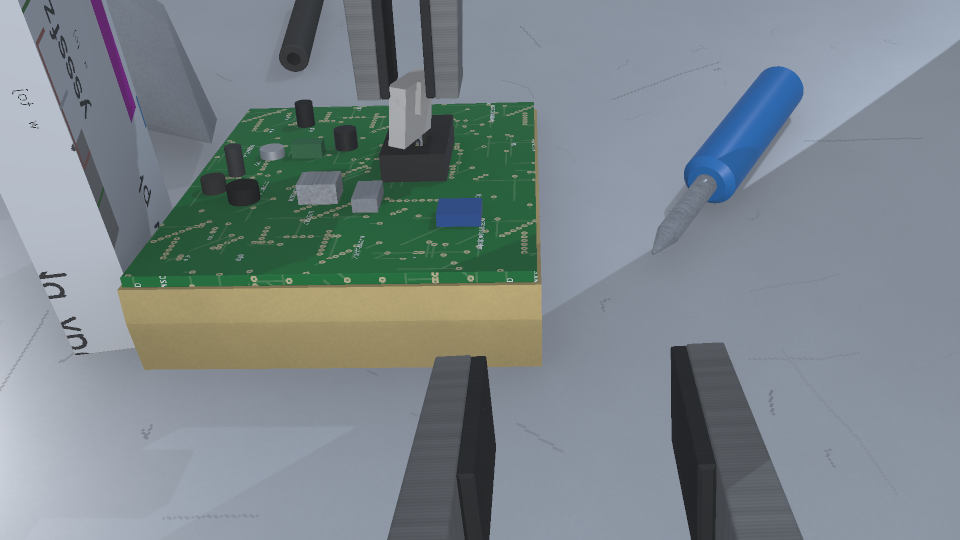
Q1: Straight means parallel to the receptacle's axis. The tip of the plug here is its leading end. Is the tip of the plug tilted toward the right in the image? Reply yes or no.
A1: no
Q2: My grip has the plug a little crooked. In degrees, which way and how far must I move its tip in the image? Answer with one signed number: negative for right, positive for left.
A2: -5.5°
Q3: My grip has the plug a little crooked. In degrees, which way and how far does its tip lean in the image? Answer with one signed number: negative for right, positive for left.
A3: 5.5°
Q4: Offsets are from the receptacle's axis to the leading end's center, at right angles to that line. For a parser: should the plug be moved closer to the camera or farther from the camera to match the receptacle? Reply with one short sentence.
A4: It should be moved farther from the camera.
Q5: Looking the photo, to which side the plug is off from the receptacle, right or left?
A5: Left
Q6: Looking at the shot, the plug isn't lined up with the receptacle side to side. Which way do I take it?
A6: Right
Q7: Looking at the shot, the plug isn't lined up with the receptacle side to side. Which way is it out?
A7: Left
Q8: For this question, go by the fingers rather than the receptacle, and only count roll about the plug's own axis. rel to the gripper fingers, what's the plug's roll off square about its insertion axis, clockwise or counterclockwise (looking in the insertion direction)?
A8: clockwise
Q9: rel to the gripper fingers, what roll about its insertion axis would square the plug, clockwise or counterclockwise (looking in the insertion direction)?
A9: counterclockwise
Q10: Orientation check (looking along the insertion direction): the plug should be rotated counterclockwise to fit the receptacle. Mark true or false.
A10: True
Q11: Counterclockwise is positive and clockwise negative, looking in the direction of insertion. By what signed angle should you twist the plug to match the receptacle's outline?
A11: +17.7°
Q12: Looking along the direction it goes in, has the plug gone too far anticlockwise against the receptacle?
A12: No
